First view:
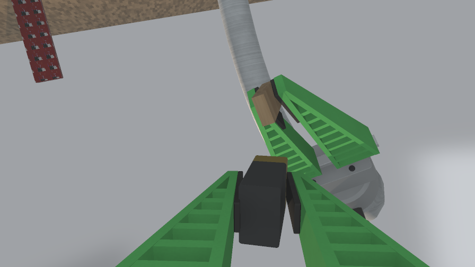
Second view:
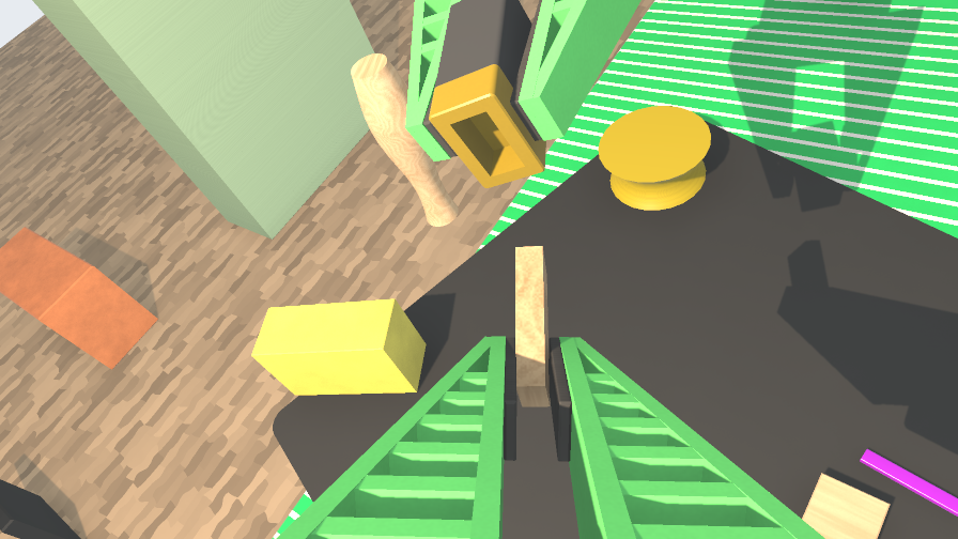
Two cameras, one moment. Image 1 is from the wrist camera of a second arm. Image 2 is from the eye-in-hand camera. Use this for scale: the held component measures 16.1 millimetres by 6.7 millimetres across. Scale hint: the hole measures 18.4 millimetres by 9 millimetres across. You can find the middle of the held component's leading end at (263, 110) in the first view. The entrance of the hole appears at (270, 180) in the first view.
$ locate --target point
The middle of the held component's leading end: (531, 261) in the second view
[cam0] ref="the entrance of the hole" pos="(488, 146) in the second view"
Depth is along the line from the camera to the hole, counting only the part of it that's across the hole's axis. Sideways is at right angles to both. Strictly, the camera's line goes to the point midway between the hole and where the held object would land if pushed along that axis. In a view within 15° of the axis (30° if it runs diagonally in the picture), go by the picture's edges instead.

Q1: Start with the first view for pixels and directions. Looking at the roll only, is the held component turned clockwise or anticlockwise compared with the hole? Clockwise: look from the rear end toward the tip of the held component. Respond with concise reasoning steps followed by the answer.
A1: Across its tip, its midline runs from (257, 96) to (268, 124)
Matched to the hole, that would run from (263, 95) to (263, 125)
So it's rolled about 21° clockwise
Answer: Clockwise
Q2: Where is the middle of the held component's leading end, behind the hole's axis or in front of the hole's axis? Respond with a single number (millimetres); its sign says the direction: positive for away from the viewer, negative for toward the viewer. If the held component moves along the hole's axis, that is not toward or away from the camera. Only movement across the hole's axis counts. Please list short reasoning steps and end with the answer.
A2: The first view: tip at (263, 110), hole at (270, 180)
The second view: tip at (531, 261), hole at (488, 146)
Let g be the gap along the axis, d the offset away from the first view's camera, and s the offset to the right in the first view
s ≈ -19.0 mm
In the first view it looks 32.2 mm out along the axis: 0.38 g - 0.91 d - 0.14 s = 32.2
In the second view it looks 27.6 mm out along the axis: 0.72 g - 0.37 d - 0.59 s = 27.6
Solving: g = 7.7 mm, d = -29.2 mm
Answer: -29.2
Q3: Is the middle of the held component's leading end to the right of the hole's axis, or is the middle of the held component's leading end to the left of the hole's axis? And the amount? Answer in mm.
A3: 19.0 mm left
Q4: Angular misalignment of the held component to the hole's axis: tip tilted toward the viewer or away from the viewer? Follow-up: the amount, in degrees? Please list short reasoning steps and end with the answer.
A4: Tip at (263, 110)
30 mm back along its center line: (270, 96)
If it were straight, that would be at (270, 102)
The difference has a component of 5.6 px toward the viewer
At about 1.67 px/mm, that's 5.6 / 1.67 = 3.4 mm
Its rear end leans asin(3.4 / 30) = 7° that way, so its tip points away from the viewer
Answer: 7° away
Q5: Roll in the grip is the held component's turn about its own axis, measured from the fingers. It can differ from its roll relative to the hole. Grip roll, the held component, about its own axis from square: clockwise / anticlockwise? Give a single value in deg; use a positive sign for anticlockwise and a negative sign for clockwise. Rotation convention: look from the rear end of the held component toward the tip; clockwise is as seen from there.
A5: 7
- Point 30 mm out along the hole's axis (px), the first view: (276, 161)
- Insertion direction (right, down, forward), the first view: [-0.22, 0.23, -0.95]
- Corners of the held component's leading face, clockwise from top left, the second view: (515, 247), (542, 245), (546, 275), (521, 276)
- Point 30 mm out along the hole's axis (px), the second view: (475, 256)
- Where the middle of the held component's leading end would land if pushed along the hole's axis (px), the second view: (533, 236)
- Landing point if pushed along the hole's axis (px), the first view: (260, 113)
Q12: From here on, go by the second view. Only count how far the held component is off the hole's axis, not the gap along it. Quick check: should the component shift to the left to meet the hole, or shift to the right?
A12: It should shift to the left.
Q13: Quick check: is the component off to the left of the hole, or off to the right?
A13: It's off to the right.
